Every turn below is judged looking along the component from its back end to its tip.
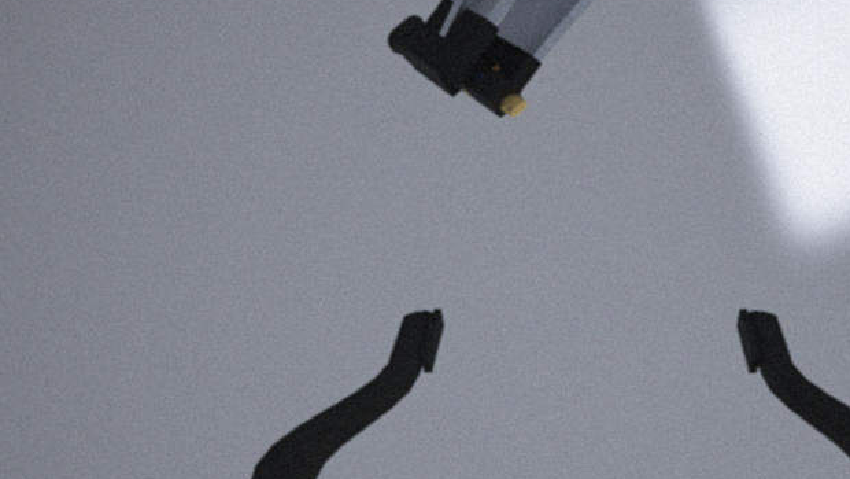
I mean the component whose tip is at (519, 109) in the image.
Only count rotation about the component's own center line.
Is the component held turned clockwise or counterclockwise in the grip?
counterclockwise
